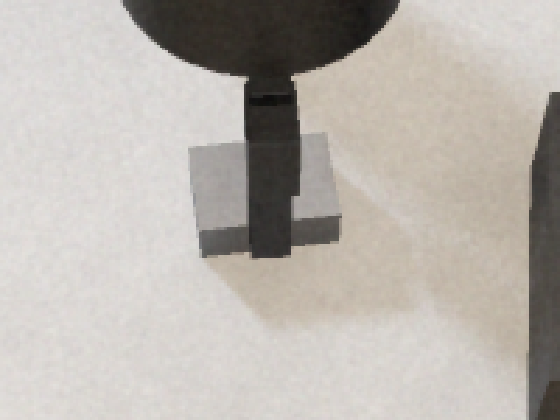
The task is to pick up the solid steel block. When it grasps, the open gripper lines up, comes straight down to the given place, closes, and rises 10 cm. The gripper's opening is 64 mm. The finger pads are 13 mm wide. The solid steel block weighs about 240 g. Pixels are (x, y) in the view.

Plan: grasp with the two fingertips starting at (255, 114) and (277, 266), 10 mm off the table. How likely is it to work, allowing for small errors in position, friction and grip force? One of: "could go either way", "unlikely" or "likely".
likely
